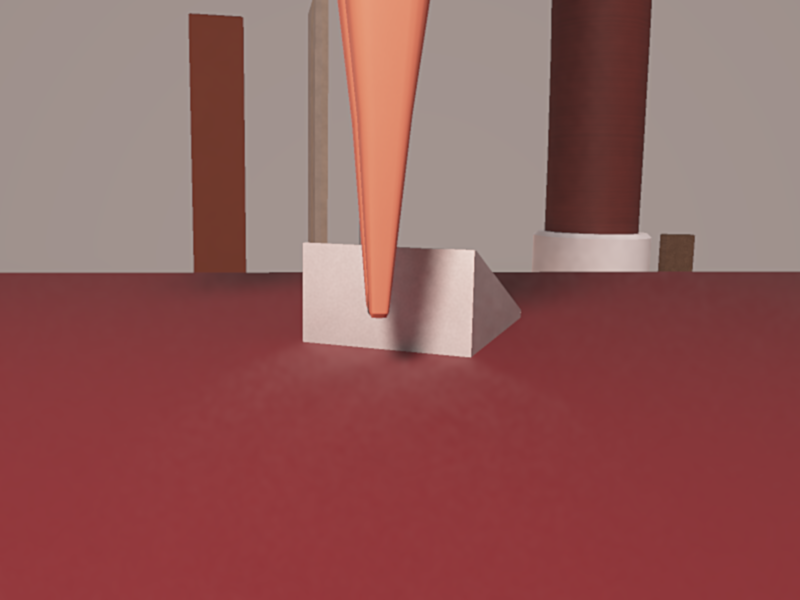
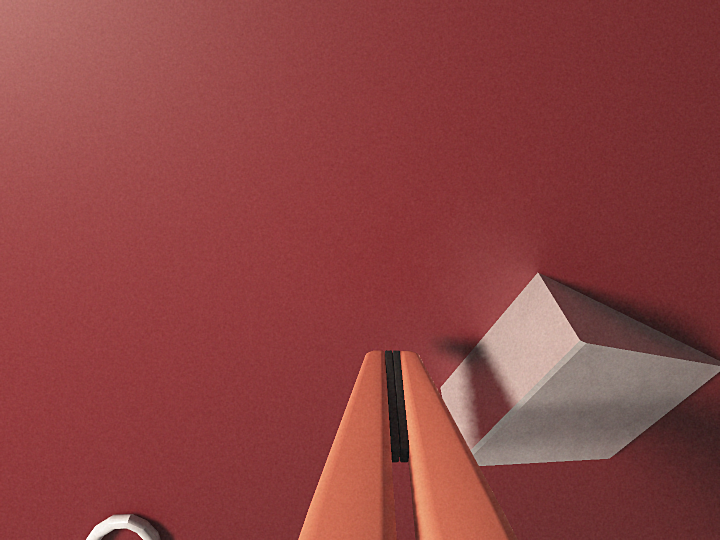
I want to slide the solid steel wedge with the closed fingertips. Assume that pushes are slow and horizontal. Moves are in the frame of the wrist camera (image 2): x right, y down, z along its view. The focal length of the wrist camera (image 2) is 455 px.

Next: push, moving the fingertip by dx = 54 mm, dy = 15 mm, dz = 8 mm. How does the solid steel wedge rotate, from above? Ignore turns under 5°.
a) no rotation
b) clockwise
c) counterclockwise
a

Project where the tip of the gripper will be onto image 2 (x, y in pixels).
[561, 396]

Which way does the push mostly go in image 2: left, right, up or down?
right

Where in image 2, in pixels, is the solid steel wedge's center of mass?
[564, 387]

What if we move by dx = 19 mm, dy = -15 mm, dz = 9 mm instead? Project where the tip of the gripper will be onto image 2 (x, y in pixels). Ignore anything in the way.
[449, 304]

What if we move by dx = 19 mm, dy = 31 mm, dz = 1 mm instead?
[455, 457]
